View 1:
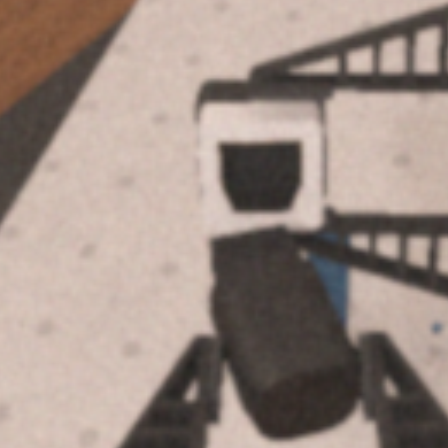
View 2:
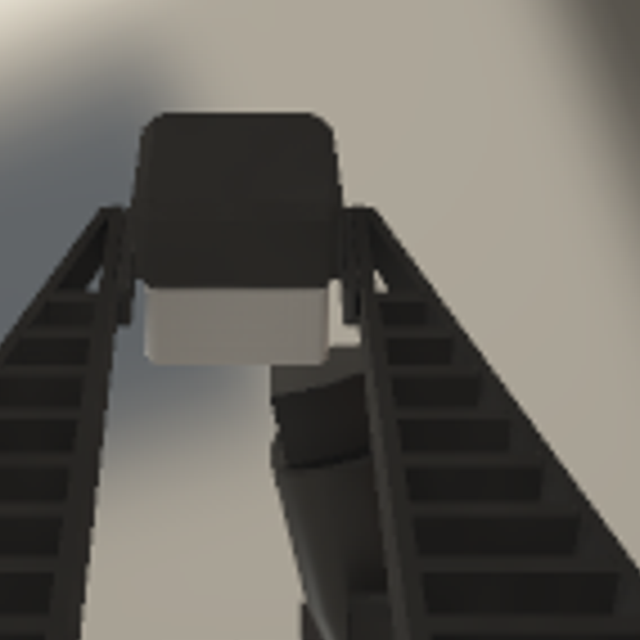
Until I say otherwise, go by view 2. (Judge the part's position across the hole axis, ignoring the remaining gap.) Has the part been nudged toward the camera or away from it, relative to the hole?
Away from it
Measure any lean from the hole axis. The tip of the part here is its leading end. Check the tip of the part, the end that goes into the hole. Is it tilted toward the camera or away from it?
Away from it
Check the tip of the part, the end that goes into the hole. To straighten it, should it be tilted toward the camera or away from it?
Toward the camera
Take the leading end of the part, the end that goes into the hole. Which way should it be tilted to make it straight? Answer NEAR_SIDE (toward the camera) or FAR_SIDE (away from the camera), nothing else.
NEAR_SIDE
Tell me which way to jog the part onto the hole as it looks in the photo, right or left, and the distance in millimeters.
Left, 11.4 millimeters
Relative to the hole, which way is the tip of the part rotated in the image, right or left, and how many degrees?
Left, 14 degrees
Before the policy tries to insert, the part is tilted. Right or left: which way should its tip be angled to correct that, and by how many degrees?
Right, 14 degrees
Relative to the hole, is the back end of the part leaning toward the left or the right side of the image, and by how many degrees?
Toward the right side, 14 degrees
